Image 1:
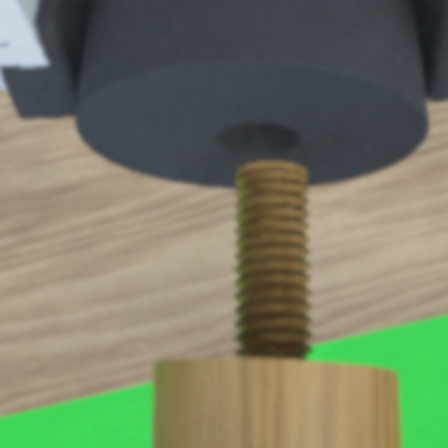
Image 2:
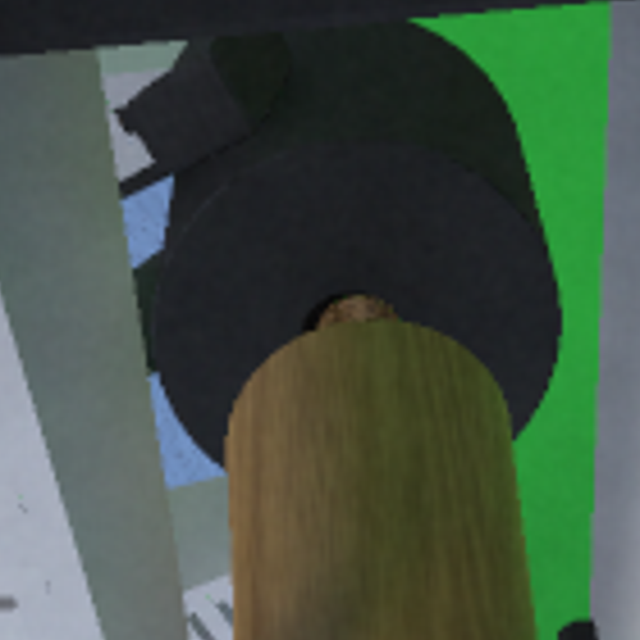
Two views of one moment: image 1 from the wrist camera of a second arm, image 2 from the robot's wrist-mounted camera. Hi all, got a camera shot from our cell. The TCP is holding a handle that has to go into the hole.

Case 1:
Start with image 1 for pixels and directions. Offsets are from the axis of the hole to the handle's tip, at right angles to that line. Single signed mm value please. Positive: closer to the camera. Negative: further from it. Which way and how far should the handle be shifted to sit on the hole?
2
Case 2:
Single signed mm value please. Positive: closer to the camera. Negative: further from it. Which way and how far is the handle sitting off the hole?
-2
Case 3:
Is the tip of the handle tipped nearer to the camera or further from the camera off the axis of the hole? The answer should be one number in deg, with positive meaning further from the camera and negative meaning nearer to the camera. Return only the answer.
-1
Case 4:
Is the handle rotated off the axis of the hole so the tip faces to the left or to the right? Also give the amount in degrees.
0 deg
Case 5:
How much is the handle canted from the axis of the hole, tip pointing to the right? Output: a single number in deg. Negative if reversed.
0
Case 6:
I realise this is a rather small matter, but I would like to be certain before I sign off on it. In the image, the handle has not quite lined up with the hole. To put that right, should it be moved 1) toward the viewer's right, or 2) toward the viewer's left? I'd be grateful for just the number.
2
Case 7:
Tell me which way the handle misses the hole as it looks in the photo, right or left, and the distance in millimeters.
Right, 1 millimeter
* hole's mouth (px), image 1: (257, 138)
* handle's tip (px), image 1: (271, 171)
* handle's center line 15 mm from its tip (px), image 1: (273, 322)
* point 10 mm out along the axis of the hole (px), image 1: (258, 232)
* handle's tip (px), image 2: (358, 334)
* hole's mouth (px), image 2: (349, 338)
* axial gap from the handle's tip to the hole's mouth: 3 mm
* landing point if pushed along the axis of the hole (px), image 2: (358, 317)
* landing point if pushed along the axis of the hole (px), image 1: (270, 143)
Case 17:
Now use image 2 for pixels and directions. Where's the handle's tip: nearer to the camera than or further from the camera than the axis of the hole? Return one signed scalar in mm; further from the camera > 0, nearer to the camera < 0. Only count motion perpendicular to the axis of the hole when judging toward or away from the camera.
-2
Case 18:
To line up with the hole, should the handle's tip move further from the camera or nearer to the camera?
further
